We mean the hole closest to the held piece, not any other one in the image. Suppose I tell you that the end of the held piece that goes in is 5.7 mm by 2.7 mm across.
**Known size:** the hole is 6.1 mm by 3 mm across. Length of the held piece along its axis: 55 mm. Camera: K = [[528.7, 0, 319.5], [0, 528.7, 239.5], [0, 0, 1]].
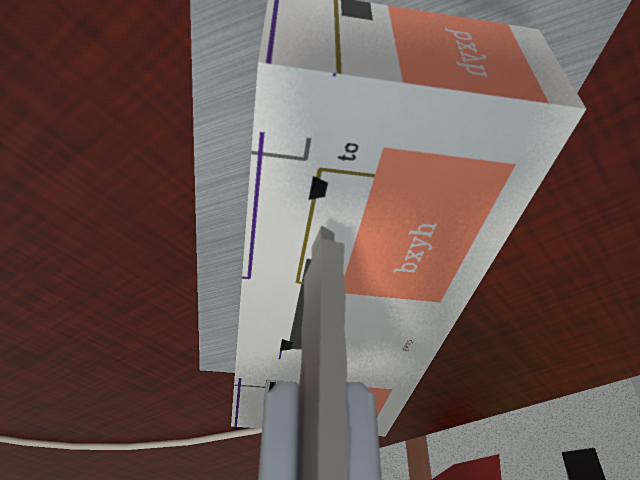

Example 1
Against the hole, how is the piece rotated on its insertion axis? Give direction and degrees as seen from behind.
Clockwise 9°

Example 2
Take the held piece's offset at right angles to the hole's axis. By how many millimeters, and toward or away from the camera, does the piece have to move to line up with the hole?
3.6 mm toward the camera.

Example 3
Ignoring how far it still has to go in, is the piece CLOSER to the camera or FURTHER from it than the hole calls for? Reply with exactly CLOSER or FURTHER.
FURTHER

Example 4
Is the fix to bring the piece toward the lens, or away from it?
Toward the lens, 3.6 mm.

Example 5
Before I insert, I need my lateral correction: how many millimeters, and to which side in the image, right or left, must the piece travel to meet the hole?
0.9 mm, left
